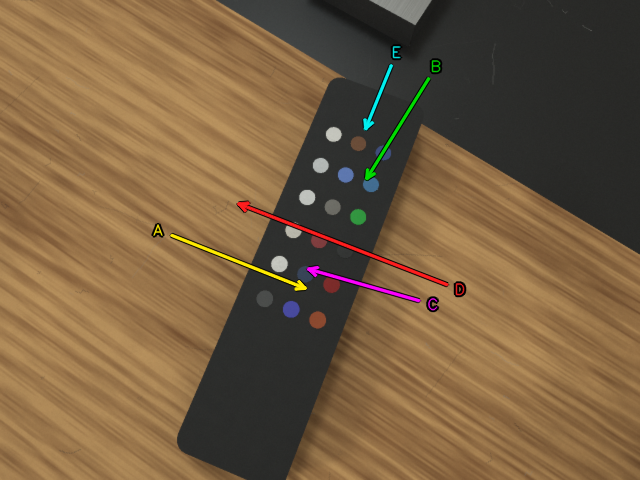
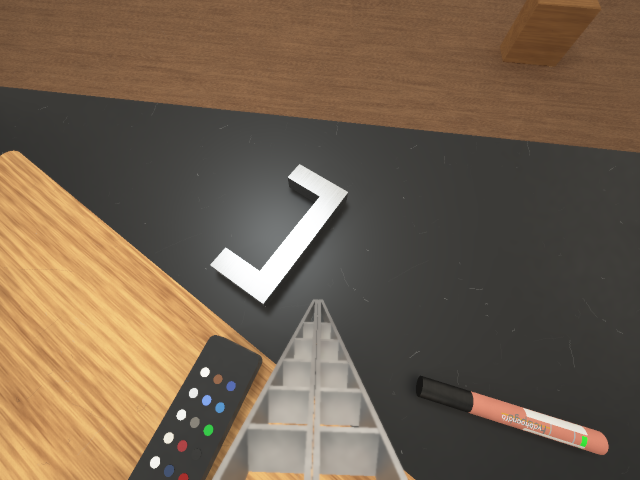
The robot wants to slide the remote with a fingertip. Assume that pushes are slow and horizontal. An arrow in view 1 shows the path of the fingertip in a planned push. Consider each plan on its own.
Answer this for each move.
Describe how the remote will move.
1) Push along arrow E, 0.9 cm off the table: It slides along with almost no turn.
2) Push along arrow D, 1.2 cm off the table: It slides, and turns counterclockwise by about 40° (seen from above).
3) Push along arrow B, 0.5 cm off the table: It slides along with almost no turn.
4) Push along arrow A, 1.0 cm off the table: It slides, and turns counterclockwise by about 20° (seen from above).
